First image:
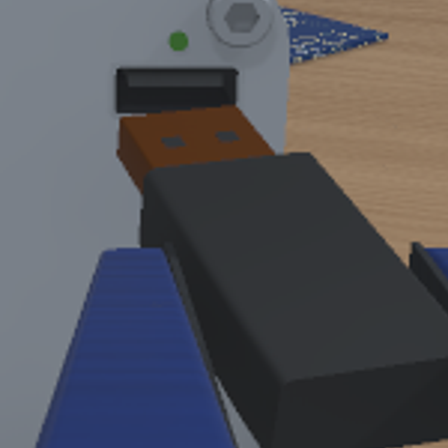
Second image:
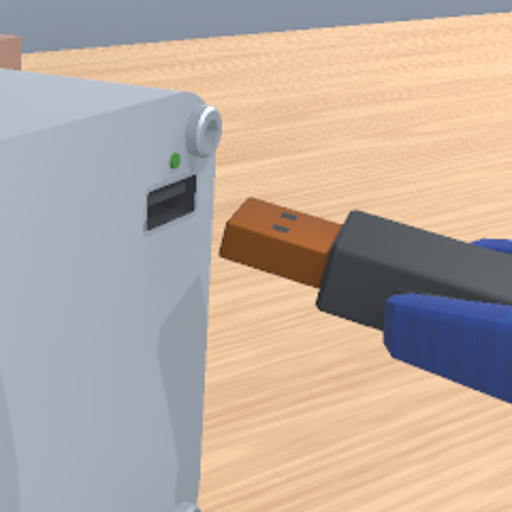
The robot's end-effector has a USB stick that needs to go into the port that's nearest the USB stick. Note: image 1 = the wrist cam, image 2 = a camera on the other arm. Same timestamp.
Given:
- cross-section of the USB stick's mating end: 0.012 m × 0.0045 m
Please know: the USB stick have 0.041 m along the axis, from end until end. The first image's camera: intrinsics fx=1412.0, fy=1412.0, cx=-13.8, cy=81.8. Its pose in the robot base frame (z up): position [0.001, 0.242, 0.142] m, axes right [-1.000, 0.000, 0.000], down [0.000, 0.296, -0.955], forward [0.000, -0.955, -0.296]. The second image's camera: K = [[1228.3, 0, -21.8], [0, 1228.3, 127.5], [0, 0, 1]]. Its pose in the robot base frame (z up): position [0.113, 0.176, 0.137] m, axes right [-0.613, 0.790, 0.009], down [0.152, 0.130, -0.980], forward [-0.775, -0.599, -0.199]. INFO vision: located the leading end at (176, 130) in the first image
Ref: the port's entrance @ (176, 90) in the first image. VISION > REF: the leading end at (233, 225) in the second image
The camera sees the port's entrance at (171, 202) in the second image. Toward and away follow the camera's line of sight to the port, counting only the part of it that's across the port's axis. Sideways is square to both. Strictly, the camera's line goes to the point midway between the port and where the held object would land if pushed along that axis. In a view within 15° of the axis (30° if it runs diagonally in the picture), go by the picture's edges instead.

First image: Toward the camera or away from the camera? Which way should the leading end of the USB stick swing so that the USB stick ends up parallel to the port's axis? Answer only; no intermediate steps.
Away
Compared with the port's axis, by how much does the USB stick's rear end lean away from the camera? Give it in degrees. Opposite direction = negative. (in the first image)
+16
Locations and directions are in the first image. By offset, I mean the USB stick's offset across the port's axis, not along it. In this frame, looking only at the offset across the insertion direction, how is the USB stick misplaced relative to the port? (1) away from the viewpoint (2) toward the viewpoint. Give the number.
1
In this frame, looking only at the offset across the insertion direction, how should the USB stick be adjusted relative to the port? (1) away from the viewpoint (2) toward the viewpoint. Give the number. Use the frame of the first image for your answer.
2
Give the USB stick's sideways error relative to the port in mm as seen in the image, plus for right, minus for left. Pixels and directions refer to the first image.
-1.4 mm
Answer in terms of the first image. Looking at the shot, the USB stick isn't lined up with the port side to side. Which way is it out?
Left
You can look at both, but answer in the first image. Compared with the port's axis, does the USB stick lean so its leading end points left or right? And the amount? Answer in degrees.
Left, 8 deg
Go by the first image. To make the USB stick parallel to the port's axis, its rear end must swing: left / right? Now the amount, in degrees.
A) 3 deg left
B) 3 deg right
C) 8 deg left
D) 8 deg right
C
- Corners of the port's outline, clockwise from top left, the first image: (115, 67), (238, 67), (236, 113), (114, 113)
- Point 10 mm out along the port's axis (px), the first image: (189, 122)
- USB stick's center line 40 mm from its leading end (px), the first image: (370, 403)
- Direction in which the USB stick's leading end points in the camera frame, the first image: [-0.23, -0.46, 0.85]
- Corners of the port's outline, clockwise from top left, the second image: (147, 192), (196, 173), (194, 211), (145, 232)
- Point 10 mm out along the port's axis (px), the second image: (245, 215)
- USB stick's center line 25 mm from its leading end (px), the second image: (448, 292)
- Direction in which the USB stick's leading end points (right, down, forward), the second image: [-0.89, -0.27, 0.35]
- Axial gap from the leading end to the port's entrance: 8.9 mm
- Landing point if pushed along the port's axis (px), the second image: (167, 212)
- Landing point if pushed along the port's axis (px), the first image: (165, 101)
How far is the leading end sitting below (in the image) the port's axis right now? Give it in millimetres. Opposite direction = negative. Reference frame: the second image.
+1.4
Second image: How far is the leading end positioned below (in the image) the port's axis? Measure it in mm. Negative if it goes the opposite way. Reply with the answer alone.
+1.4
